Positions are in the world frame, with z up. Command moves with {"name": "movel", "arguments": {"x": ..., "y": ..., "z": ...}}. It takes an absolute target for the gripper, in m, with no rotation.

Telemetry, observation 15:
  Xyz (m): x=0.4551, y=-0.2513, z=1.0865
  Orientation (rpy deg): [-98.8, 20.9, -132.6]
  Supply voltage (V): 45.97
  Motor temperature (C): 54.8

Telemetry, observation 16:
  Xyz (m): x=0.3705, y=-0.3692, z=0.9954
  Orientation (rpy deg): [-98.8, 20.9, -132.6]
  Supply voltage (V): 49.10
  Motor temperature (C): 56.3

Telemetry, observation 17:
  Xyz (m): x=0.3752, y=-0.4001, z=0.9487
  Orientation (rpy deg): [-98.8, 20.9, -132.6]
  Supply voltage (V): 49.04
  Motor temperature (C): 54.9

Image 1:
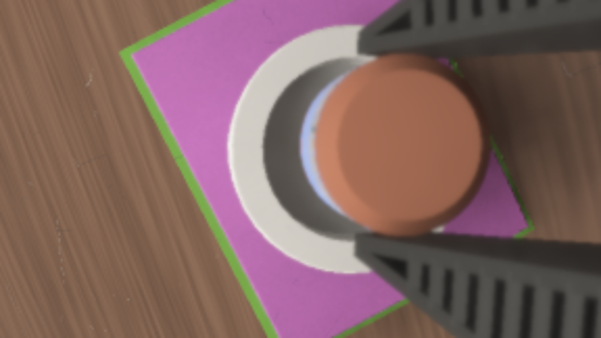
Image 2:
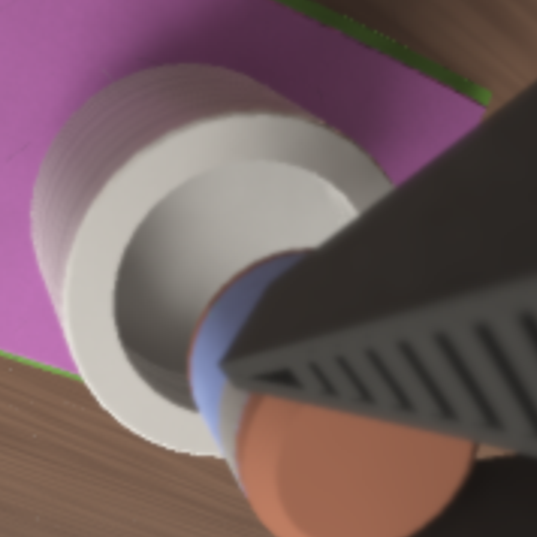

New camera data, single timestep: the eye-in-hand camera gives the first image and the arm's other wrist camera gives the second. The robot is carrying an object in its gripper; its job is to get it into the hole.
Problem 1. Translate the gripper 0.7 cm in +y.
{"name": "movel", "arguments": {"x": 0.3752, "y": -0.3931, "z": 0.9487}}
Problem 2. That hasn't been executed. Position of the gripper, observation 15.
x=0.4551, y=-0.2513, z=1.0865
